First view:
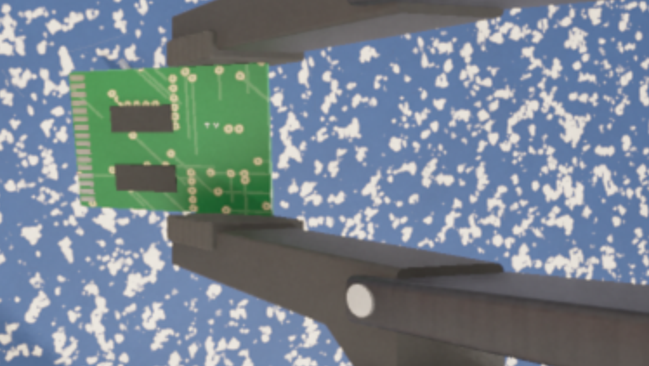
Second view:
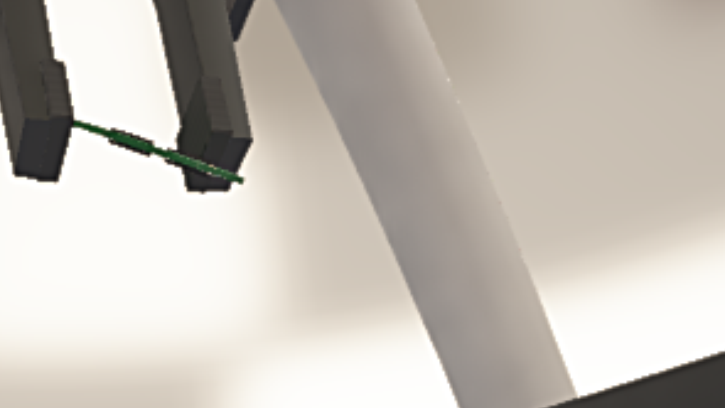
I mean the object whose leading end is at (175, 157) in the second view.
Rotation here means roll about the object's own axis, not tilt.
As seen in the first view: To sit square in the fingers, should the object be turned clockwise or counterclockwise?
Clockwise

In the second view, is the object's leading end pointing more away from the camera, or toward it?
Toward
